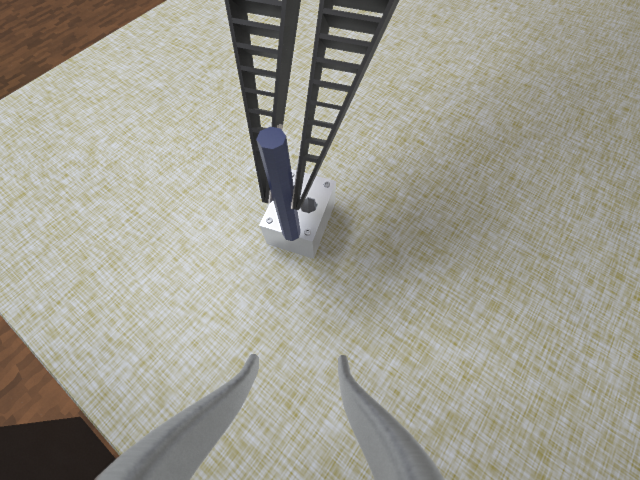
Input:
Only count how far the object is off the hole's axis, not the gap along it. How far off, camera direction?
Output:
24.7 mm too close to the camera.
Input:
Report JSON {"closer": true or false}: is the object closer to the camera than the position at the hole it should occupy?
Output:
{"closer": true}
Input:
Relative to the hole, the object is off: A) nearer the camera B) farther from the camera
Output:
A
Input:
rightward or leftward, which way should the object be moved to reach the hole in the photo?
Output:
rightward
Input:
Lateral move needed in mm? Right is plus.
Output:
14.2 mm
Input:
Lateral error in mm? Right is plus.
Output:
-14.2 mm
